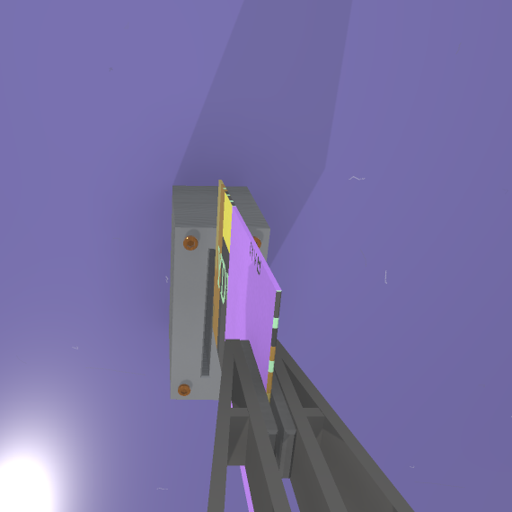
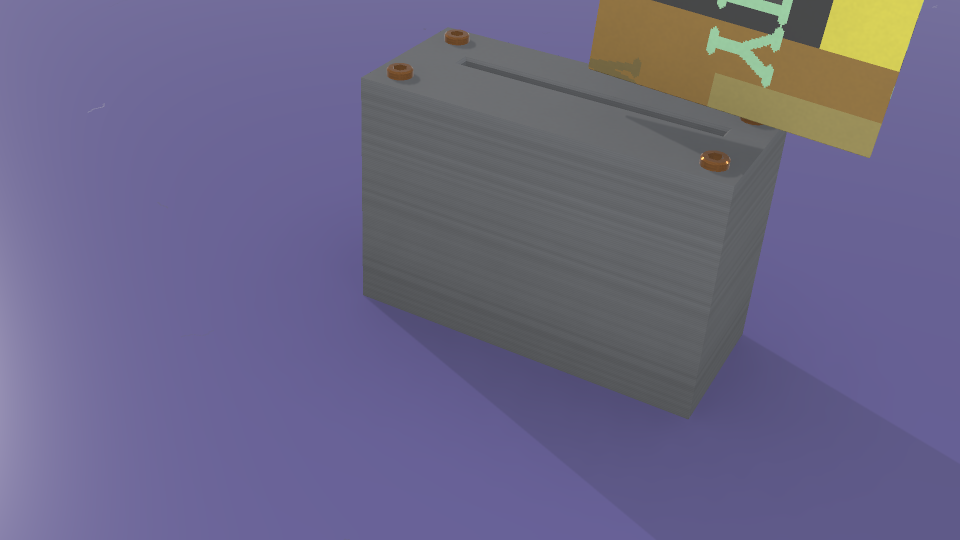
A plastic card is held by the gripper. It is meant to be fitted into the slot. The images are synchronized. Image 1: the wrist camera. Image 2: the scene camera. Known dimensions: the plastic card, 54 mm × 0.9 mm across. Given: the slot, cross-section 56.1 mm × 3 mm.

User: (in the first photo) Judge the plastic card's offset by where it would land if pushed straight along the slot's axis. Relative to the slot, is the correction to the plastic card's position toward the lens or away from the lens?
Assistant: Away from the lens

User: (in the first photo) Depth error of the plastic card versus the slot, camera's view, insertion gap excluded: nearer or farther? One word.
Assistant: nearer

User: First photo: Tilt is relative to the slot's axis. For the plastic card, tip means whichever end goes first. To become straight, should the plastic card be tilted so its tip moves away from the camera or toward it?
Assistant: It should be tilted so its tip moves toward the camera.

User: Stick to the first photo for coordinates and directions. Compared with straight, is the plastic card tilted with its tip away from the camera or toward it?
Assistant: It's tilted with its tip away from the camera.

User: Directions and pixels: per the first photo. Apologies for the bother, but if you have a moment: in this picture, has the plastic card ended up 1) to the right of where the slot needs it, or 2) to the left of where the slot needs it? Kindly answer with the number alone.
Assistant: 1
